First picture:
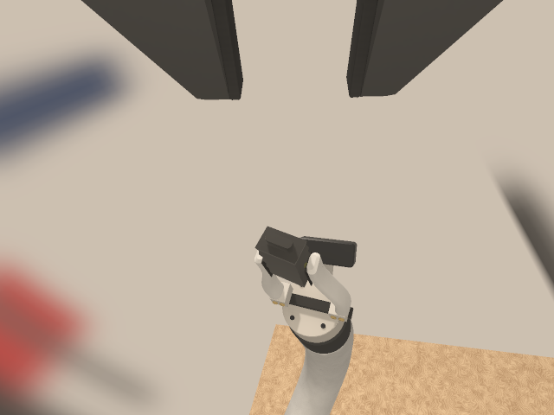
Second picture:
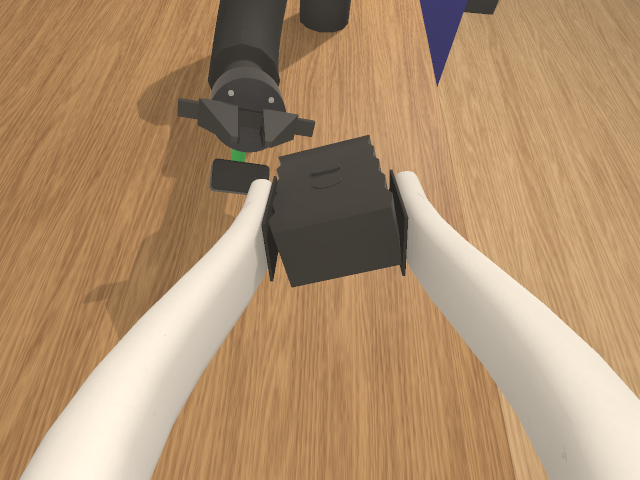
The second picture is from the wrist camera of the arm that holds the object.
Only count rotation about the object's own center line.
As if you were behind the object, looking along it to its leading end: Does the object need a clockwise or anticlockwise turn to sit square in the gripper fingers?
Clockwise
